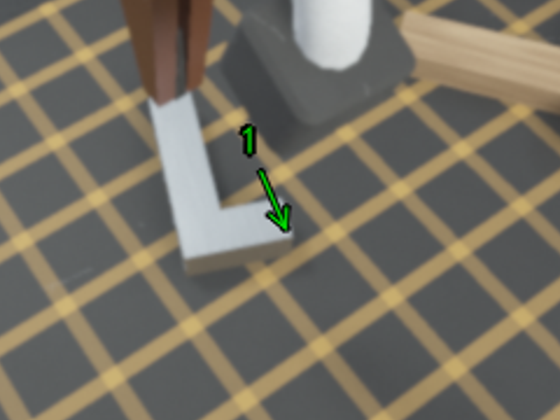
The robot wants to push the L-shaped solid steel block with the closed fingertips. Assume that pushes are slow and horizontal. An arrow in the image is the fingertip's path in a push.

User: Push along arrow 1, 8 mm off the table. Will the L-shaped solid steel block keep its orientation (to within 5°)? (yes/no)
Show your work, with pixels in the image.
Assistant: The push goes from [260, 171] to [285, 228].
In the image, it goes mostly down.
The center of mass is at [203, 192].
The push's line passes right of the center of mass.
Pushing down, right of the center of mass, turns it clockwise.
Answer: no
